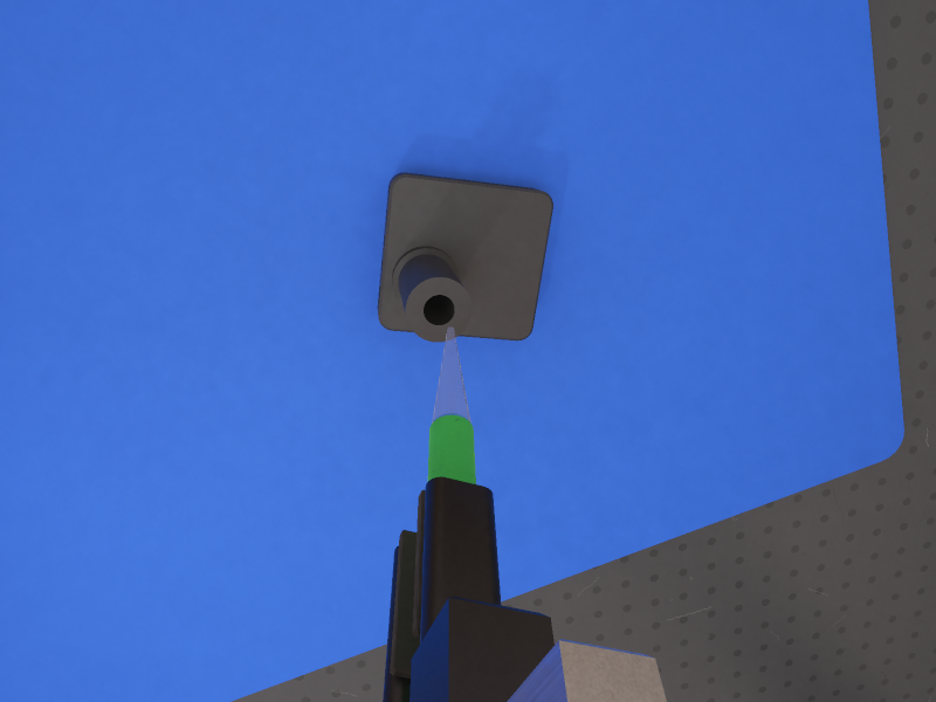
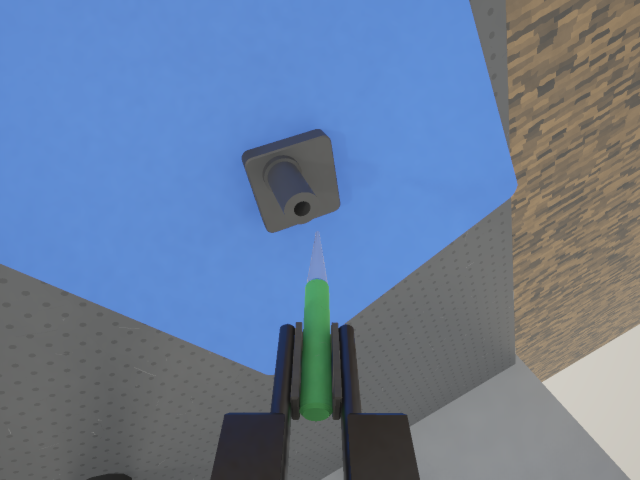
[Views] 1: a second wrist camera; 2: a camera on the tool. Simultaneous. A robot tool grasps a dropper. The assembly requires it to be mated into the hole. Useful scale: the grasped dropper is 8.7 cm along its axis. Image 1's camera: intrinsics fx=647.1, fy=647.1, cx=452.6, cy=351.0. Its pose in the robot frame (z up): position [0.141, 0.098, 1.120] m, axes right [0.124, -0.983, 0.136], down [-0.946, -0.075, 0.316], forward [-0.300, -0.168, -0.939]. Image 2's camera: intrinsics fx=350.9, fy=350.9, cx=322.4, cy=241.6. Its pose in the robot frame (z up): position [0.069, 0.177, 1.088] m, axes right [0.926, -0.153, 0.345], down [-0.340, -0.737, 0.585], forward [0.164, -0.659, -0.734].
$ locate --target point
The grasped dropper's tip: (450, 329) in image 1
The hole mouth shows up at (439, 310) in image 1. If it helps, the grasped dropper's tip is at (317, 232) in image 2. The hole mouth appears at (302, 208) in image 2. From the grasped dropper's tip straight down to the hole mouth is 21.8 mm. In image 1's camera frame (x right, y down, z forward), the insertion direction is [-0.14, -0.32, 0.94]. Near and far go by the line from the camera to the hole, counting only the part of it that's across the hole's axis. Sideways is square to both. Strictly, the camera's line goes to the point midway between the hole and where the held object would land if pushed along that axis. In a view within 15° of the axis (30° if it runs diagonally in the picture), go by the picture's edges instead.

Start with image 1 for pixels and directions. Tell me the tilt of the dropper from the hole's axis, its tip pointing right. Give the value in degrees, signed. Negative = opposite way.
14

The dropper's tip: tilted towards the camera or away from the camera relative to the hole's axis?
towards

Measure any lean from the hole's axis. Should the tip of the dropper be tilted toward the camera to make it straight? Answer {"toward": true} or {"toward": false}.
{"toward": false}

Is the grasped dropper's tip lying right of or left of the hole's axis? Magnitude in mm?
0.7 mm right
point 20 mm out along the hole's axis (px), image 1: (448, 330)
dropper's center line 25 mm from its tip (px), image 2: (317, 267)
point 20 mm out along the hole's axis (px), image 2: (314, 230)
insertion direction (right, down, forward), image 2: [-0.35, -0.58, 0.73]
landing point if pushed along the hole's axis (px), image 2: (303, 209)
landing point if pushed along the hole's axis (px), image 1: (440, 308)

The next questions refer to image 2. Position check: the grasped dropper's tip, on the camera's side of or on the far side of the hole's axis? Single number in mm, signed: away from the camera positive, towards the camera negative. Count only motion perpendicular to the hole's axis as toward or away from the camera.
0.5
